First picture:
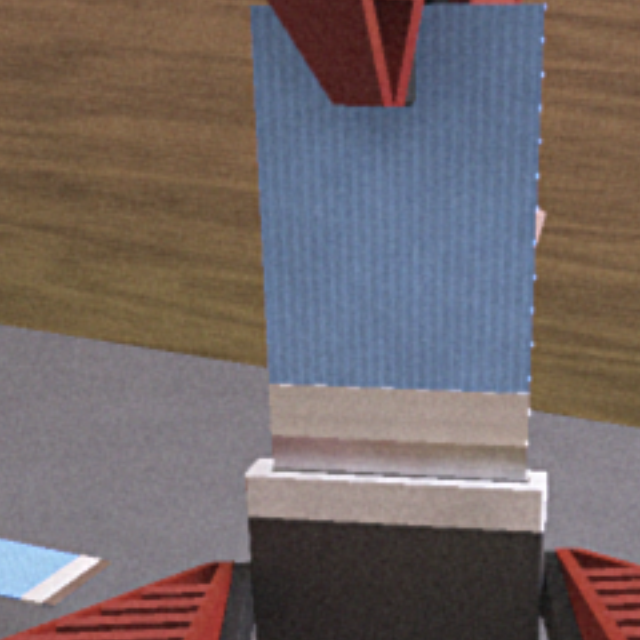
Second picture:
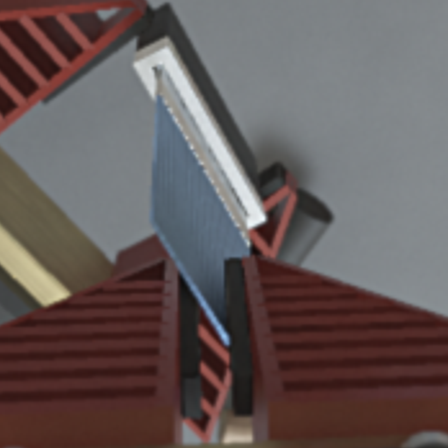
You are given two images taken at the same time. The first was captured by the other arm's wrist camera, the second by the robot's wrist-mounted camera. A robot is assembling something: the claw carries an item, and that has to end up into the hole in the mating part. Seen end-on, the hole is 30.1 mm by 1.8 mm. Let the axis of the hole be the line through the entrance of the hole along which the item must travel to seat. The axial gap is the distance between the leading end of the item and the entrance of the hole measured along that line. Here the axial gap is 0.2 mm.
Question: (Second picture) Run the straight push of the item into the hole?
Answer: Yes. It's lined up and straight, so push it straight in.
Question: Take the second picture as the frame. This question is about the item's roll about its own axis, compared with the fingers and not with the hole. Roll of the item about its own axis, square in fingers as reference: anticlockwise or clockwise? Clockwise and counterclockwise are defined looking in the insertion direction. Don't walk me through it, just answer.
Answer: Anticlockwise
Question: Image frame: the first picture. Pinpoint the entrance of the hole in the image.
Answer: (396, 473)
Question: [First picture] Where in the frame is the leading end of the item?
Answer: (398, 472)
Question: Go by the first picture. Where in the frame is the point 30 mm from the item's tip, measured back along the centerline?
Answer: (396, 203)
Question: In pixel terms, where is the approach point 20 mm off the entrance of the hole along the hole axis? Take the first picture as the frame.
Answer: (394, 300)
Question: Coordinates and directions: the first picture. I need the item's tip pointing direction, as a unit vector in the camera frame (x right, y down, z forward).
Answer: [0.00, 0.93, 0.37]
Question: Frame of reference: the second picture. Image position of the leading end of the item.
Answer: (203, 146)
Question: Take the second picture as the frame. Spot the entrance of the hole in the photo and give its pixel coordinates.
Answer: (202, 145)
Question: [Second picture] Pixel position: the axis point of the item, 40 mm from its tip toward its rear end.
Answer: (209, 276)
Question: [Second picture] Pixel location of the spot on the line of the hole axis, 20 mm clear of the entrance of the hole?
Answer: (205, 202)
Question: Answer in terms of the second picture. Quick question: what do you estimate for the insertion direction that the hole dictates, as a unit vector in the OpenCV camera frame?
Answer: [-0.05, -0.48, 0.87]
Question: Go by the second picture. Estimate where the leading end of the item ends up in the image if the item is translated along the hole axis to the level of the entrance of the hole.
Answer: (203, 146)
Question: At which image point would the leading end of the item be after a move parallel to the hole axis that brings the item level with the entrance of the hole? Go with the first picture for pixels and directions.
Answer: (398, 473)
